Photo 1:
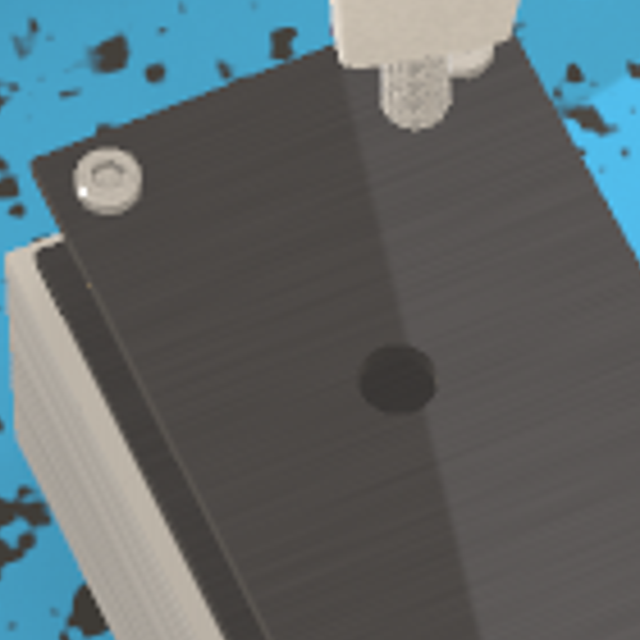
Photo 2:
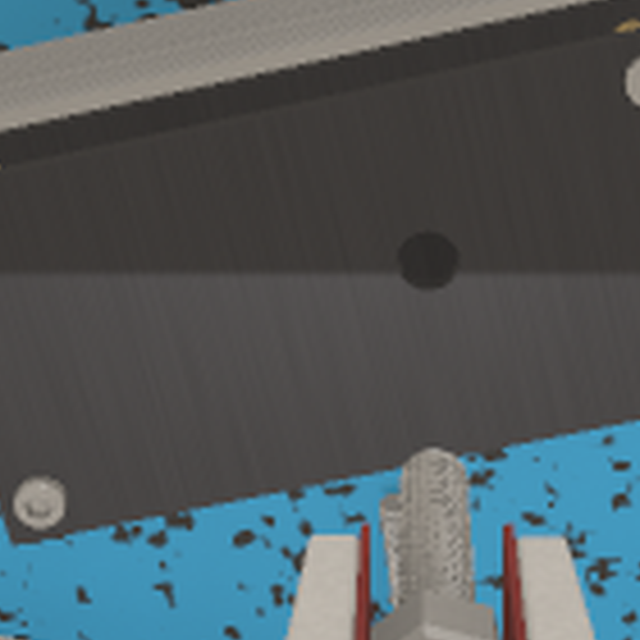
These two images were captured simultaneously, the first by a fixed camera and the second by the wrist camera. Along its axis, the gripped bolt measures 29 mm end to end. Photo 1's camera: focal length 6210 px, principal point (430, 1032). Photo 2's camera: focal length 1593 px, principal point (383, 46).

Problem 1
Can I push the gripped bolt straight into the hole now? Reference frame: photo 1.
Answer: Yes. It's lined up and straight, so guide it straight in.
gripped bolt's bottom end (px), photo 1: (414, 100)
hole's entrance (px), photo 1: (398, 379)
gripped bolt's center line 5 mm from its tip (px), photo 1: (416, 69)
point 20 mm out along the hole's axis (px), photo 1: (404, 268)
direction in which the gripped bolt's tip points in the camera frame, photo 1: [-0.04, 0.39, 0.92]
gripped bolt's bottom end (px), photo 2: (433, 478)
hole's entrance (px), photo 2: (428, 261)
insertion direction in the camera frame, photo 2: [0.02, -0.26, 0.96]
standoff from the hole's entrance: 48.0 mm
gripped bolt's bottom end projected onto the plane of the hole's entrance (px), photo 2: (428, 261)
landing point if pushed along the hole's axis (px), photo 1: (398, 379)
